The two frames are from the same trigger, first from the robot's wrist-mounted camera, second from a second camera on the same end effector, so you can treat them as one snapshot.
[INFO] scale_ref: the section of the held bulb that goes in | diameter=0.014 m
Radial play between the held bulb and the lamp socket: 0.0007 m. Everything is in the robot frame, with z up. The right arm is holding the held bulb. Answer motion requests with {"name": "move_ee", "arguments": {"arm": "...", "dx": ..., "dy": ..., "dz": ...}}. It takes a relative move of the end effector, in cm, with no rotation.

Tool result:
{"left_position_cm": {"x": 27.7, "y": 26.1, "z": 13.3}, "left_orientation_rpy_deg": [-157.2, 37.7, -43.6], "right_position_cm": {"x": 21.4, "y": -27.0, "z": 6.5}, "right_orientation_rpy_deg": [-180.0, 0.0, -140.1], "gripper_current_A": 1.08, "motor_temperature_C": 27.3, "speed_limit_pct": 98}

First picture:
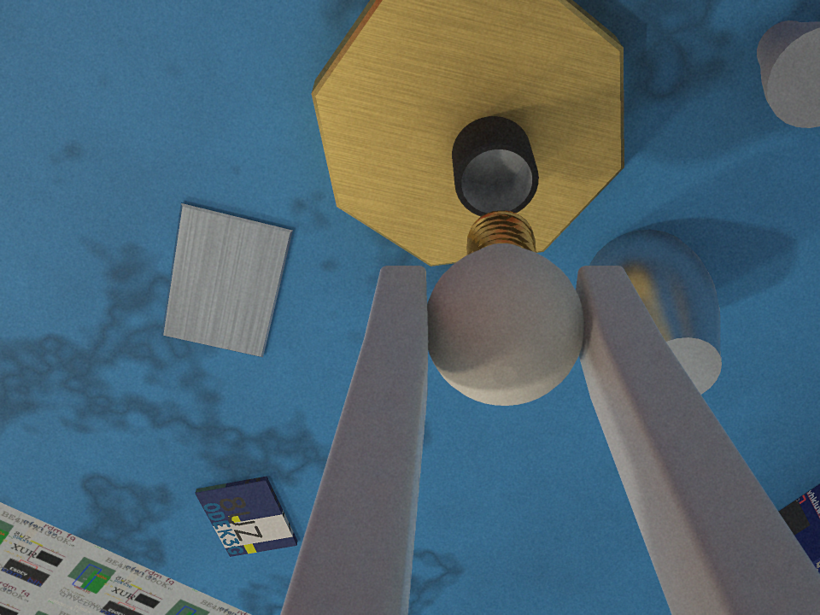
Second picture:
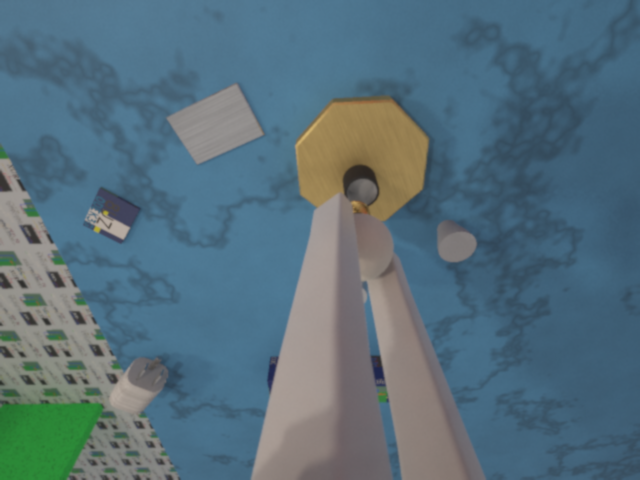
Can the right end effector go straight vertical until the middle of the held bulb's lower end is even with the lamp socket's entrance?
{"name": "move_ee", "arguments": {"arm": "right", "dx": 0.0, "dy": 0.0, "dz": -1.6}}
